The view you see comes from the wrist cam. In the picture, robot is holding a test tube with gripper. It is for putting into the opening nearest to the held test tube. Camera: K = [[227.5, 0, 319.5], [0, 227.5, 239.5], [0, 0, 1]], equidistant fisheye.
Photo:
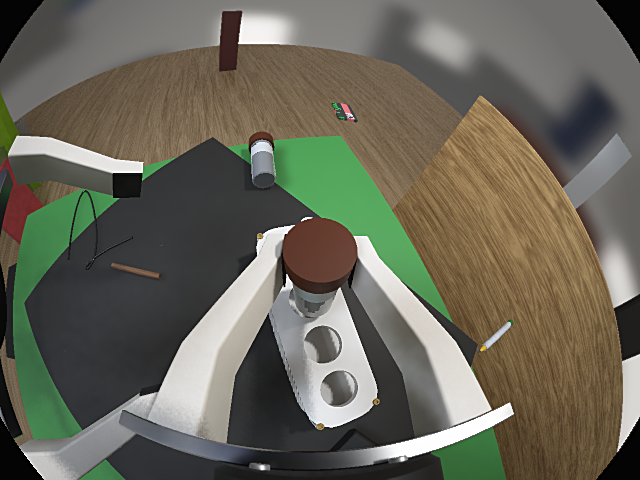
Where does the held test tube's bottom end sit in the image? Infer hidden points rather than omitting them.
(313,299)

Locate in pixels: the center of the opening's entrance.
(307,299)

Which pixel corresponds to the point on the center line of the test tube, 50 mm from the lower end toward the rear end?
(317,269)

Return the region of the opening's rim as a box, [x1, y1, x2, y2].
[289, 281, 326, 317]

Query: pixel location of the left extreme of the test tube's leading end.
(296,298)

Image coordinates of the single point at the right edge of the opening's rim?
(326,300)

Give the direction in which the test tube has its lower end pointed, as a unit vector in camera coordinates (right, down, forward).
[-0.07, 0.54, 0.84]

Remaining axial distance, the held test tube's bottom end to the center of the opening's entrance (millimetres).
8 mm

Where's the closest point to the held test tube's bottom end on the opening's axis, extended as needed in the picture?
(310,296)

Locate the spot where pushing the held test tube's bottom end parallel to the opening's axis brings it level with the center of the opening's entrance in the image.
(311,301)

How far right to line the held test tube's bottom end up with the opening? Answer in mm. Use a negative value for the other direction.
-3

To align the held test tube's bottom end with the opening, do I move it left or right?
left

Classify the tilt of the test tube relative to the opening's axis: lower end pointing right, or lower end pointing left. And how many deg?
right, 10 deg

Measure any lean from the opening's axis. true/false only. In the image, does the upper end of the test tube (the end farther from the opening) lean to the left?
true

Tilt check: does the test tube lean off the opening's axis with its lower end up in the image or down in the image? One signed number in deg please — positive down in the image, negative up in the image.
3

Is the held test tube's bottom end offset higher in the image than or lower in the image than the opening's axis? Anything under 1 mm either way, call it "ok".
lower

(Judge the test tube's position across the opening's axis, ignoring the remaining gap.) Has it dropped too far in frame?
Yes
